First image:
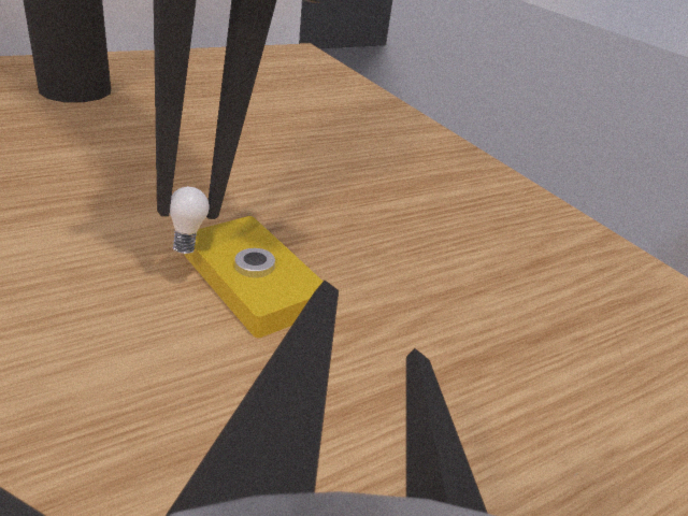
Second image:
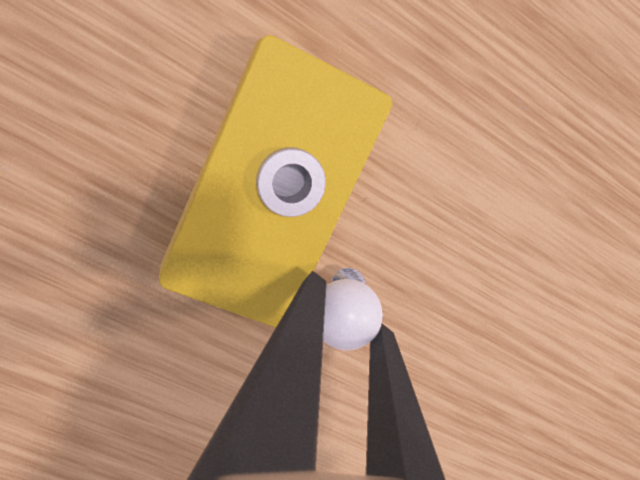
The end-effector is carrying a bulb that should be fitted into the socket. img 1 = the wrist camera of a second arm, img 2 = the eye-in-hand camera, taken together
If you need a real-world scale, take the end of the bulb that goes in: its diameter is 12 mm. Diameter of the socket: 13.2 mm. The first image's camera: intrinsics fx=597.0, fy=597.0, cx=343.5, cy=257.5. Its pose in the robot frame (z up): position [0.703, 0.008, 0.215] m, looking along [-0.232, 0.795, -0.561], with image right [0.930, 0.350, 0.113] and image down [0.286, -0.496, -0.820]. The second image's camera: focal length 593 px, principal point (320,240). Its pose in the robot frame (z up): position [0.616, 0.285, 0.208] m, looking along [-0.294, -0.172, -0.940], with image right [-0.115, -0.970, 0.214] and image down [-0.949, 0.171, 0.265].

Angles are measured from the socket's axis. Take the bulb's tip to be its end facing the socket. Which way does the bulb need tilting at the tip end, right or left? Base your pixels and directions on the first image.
Right

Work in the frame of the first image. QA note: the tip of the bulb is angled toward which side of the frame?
Left

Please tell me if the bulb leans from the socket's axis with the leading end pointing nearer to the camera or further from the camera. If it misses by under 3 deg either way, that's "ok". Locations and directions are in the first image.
nearer

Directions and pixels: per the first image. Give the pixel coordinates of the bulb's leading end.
(183,250)

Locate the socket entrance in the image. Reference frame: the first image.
(255,258)

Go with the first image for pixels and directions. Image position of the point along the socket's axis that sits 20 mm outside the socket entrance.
(256,228)

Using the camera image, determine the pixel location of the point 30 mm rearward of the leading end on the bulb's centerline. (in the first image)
(189,198)

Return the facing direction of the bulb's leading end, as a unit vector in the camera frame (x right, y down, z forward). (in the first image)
[-0.20, 0.93, 0.32]

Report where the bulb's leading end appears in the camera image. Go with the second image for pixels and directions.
(348,282)

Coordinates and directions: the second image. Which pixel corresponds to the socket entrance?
(292,183)

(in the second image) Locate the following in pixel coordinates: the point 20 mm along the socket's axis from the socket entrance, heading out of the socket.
(303,195)

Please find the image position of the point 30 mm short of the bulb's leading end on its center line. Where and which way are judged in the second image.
(346,321)

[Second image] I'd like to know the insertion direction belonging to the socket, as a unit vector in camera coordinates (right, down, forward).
[-0.21, -0.27, 0.94]

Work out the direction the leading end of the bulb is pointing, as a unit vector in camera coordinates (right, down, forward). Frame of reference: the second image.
[0.06, -0.31, 0.95]

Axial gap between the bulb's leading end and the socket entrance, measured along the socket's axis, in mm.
1.7 mm

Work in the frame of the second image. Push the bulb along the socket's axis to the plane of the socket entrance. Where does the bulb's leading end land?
(347,281)

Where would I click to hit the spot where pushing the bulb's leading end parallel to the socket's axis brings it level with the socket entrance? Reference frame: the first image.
(183,252)

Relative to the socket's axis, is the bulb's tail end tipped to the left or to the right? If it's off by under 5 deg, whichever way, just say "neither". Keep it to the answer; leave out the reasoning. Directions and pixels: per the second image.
left

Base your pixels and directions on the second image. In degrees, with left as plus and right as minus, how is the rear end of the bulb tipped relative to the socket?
+16°
